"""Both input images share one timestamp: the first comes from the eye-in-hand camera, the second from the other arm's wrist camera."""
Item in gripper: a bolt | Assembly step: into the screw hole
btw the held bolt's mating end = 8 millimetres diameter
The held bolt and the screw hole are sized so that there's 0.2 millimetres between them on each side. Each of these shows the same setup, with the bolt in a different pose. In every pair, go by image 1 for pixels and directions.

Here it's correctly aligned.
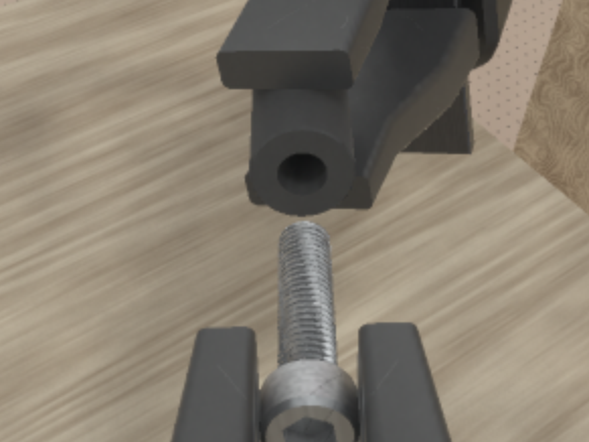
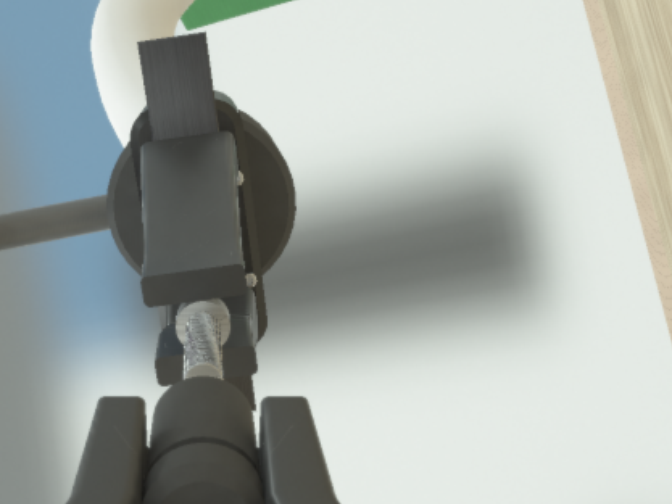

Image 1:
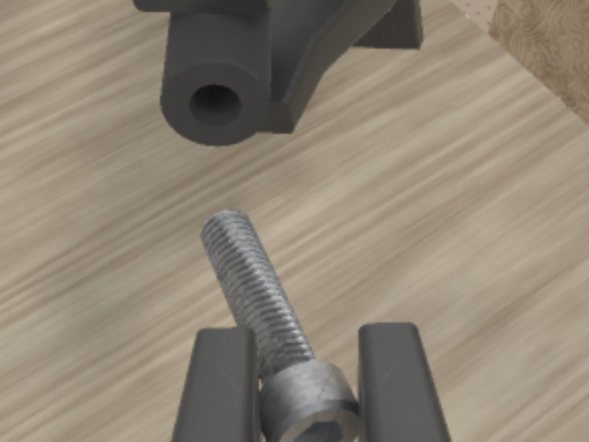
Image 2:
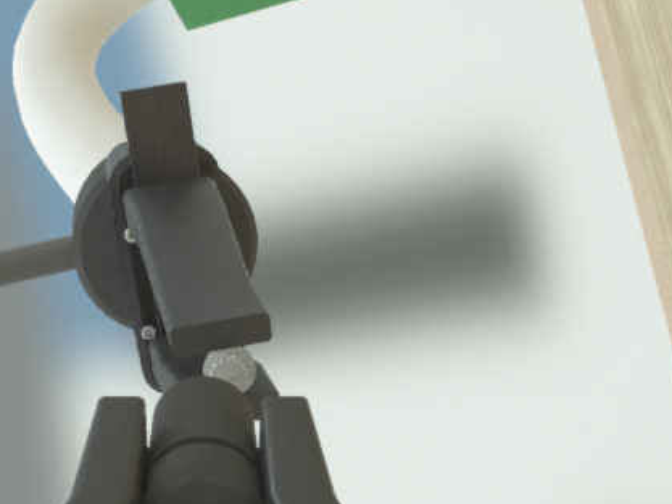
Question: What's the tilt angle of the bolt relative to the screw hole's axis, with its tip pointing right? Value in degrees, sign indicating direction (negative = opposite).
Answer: -18

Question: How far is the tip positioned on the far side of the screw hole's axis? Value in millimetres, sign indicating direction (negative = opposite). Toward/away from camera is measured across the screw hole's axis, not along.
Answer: 5

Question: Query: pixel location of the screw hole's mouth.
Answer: (215, 105)

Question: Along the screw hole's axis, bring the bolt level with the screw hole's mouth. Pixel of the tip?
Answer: (229, 129)

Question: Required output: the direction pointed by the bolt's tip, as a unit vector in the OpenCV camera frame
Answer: [-0.33, -0.64, 0.69]

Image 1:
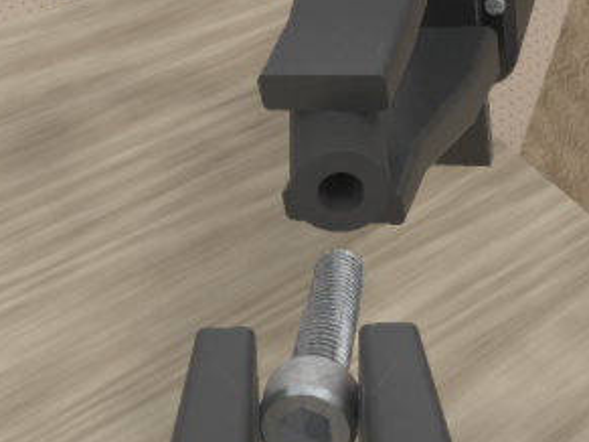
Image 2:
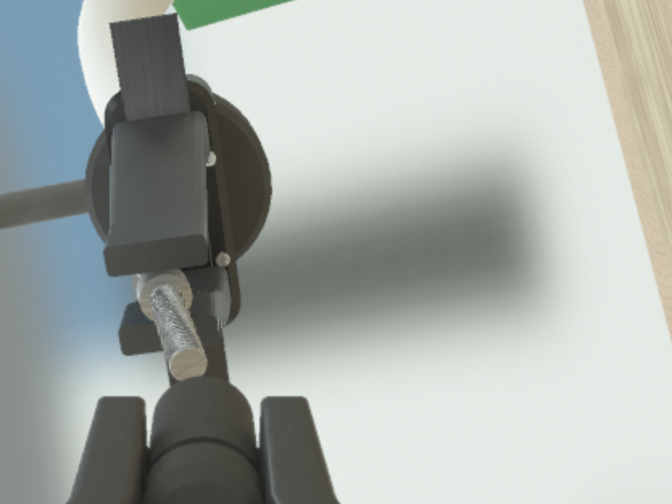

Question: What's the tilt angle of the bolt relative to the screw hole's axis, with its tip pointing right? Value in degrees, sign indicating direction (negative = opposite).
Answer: 8

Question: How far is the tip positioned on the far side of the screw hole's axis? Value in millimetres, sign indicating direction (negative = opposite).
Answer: -3

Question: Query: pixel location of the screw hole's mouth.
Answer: (340, 192)

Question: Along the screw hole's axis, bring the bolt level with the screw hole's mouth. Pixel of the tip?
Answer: (334, 179)

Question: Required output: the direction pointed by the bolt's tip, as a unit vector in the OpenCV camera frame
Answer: [0.14, -0.45, 0.88]
